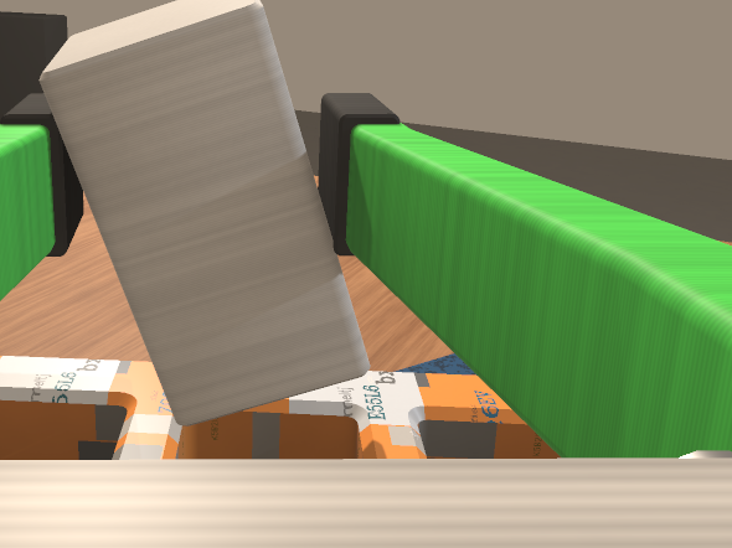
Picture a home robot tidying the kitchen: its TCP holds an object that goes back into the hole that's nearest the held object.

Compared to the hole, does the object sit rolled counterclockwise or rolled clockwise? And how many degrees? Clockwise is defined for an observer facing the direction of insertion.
counterclockwise, 5 deg
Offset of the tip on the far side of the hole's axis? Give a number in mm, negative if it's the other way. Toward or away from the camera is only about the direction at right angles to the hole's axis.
6.4
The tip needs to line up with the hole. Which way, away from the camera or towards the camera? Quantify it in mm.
towards, 6.4 mm
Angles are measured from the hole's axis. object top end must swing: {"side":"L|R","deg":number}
{"side":"R","deg":18}
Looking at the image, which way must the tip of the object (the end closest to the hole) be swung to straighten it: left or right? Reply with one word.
left
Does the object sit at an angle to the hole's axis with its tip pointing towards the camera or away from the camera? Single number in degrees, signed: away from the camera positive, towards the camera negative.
6
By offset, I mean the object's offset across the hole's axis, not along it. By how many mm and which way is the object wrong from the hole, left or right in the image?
1.1 mm left
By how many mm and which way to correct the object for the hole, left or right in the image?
1.1 mm right
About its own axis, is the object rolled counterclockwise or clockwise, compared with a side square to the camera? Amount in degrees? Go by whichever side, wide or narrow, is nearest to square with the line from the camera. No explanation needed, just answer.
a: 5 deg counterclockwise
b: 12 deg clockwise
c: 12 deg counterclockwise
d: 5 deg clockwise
d
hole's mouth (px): (269, 452)
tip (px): (265, 351)
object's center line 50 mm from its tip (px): (179, 100)
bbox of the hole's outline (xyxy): [162, 399, 376, 520]
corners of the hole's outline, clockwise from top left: (185, 399), (357, 407), (376, 520), (162, 508)
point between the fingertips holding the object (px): (200, 156)
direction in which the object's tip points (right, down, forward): [0.31, 0.89, 0.33]
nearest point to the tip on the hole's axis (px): (271, 367)
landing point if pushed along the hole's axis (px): (263, 433)
